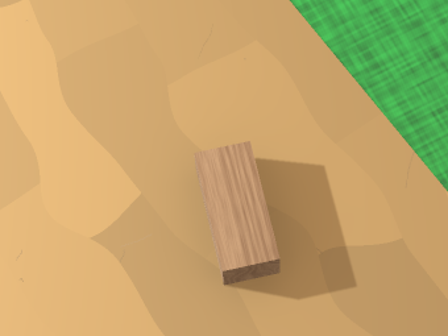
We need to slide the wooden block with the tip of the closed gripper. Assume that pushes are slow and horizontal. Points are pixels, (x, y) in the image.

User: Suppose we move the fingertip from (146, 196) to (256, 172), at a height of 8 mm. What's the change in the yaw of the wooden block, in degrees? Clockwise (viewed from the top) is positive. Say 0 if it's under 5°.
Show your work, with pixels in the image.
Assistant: In the image, it goes mostly right.
The center of mass is at (237, 212).
The push's line passes above the center of mass.
Pushing right, above the center of mass, turns it clockwise.
Answer: 61
